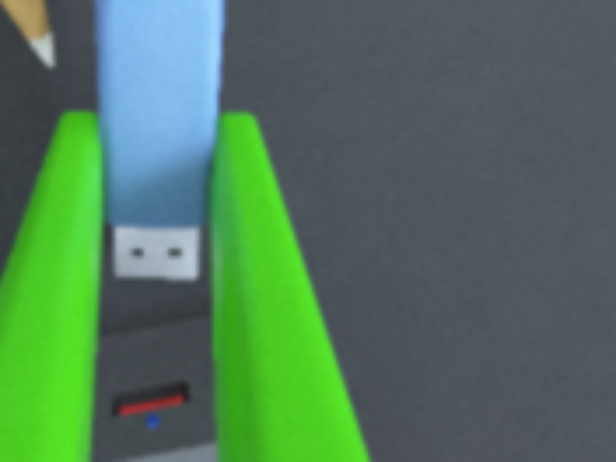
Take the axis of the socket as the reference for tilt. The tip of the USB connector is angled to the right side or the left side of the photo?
It is angled to the left side.

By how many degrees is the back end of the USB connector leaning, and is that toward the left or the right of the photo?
8°, toward the right.

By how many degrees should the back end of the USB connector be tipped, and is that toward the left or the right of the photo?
8°, toward the left.

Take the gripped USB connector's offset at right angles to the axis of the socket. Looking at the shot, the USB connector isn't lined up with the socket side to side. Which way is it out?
Right

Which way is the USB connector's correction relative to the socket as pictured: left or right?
Left

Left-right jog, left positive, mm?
5.4 mm

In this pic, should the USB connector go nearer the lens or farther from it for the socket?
Nearer

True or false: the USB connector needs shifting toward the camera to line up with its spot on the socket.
True

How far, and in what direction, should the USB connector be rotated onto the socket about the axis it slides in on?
7 degrees counterclockwise

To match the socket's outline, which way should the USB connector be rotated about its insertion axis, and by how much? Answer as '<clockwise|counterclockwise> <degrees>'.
counterclockwise 7

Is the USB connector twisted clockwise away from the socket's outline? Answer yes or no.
Yes

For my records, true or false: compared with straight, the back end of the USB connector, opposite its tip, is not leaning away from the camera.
True

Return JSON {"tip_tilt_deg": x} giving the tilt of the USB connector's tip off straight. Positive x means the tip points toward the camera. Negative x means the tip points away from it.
{"tip_tilt_deg": -14}

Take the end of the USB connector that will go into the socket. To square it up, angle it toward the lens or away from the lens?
Toward the lens
